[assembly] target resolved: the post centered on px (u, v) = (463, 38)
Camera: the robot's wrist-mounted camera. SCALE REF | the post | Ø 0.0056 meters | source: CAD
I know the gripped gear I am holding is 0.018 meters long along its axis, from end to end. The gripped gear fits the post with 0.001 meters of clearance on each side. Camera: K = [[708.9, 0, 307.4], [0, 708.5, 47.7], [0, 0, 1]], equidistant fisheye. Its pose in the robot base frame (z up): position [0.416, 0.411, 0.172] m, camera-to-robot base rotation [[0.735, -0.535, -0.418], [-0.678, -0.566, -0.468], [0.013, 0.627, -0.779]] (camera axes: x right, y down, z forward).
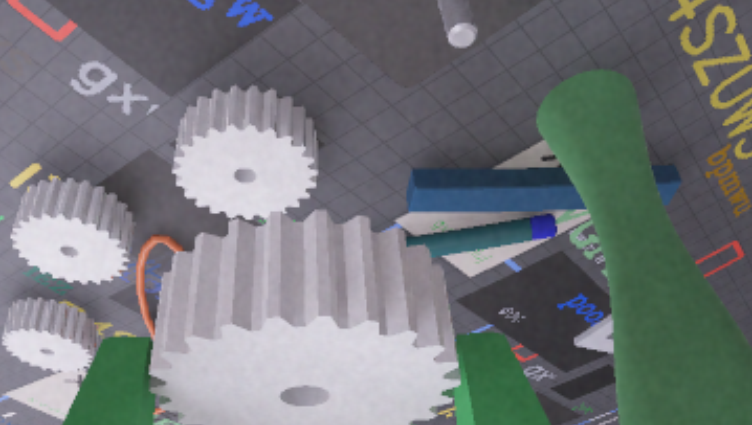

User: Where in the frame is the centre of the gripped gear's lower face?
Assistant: (303,300)

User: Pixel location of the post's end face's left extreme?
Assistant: (452,39)

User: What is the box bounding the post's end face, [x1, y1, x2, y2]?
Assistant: [452, 29, 474, 46]

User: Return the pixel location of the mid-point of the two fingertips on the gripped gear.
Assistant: (304,349)

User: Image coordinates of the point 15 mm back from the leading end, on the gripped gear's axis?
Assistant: (304,378)

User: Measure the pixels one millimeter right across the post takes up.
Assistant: 5.4

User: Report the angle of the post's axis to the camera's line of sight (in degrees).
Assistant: 40.0°

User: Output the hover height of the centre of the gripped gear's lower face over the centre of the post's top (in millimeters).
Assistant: 37.0 mm

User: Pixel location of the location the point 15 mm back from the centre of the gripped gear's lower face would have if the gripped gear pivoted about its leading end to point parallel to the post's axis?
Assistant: (304,380)

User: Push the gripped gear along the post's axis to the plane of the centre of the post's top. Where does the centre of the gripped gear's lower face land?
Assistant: (302,144)

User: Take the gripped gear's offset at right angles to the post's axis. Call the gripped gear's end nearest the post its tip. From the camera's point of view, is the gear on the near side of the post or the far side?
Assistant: The far side.

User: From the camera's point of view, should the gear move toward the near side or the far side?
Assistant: Toward the near side.

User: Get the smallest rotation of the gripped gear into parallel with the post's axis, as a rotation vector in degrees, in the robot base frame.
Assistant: [2, -2, 0]

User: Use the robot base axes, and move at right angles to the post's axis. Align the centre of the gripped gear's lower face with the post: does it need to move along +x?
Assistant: Yes

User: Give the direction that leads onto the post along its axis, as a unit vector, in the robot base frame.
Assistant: [0.00, 0.00, -1.00]

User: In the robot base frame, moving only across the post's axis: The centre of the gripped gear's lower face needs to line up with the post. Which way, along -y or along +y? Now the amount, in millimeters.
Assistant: -y, 0.1 mm

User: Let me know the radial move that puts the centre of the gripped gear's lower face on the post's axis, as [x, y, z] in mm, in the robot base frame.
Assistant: [40.1, -0.1, 0.0]

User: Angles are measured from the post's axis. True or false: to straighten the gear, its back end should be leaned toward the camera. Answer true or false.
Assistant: false

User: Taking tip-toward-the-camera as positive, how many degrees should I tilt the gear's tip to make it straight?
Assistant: 2.7 degrees

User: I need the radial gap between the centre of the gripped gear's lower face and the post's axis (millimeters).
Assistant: 40.1 mm

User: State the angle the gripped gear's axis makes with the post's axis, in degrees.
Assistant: 2.8°
